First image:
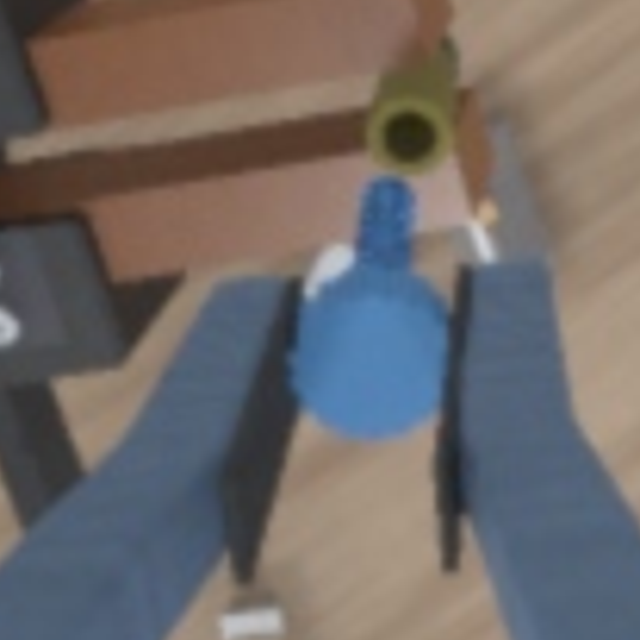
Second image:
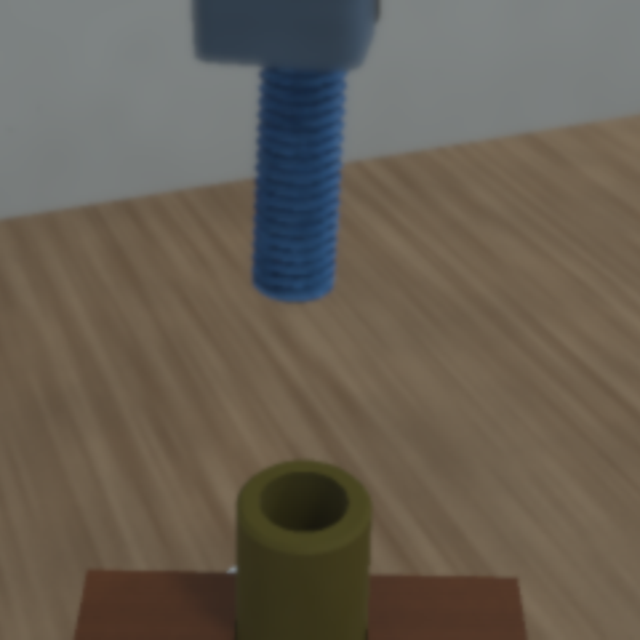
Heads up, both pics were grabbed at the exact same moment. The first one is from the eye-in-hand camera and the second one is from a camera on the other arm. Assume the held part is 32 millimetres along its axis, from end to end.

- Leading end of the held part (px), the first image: (388, 199)
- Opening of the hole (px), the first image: (409, 137)
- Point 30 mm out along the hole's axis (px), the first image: (390, 255)
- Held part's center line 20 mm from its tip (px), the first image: (380, 296)
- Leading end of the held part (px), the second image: (292, 283)
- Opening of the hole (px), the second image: (304, 500)
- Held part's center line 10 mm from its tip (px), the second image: (299, 150)
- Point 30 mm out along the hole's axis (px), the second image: (311, 132)
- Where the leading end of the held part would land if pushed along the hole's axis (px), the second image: (289, 507)
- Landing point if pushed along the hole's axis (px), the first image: (400, 130)
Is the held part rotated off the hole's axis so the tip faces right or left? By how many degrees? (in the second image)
2 deg left
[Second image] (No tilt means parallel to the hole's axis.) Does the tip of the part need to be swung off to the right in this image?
Yes.
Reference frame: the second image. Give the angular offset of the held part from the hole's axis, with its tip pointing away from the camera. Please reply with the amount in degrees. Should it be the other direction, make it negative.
-2
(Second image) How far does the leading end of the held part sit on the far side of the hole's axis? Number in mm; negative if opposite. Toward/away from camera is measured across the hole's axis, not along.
-0.7
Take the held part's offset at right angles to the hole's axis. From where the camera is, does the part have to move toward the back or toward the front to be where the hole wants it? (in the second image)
back
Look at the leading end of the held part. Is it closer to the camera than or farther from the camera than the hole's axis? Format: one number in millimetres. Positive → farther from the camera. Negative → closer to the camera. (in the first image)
-0.7
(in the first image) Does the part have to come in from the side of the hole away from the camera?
No
